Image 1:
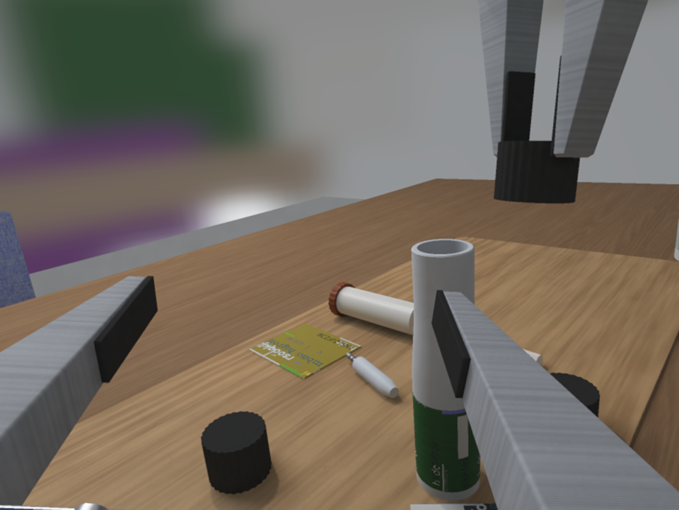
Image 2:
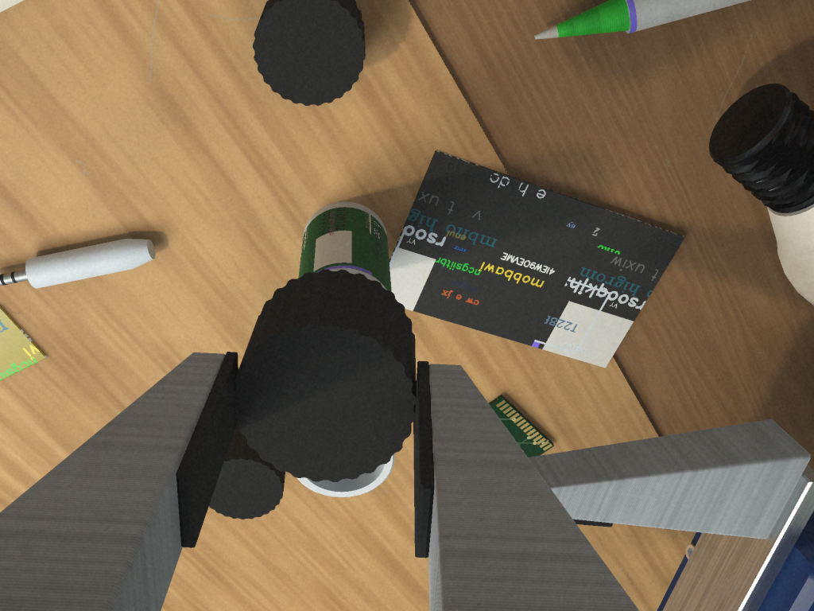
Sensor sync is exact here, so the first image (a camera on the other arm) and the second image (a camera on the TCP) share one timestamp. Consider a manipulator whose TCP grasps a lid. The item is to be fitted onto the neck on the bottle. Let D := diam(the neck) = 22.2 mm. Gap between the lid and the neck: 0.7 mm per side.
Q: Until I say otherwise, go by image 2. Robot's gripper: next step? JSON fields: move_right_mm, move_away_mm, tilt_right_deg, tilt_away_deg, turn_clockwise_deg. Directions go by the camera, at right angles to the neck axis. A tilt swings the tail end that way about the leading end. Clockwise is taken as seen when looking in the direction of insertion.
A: {"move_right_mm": 1.8, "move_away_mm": 37.8, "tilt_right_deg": 4, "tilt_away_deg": 7, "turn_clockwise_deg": 0}
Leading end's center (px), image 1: x=533, y=200
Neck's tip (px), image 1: x=442, y=246
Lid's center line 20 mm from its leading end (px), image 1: x=538, y=145
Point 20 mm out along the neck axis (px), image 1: x=441, y=191
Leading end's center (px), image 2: x=335, y=343
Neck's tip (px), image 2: x=342, y=460
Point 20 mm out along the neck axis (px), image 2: x=341, y=531
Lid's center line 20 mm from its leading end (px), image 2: x=324, y=403
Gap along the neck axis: 12.0 mm
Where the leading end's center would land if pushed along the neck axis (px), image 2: x=336, y=307
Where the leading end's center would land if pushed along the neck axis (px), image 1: x=532, y=231
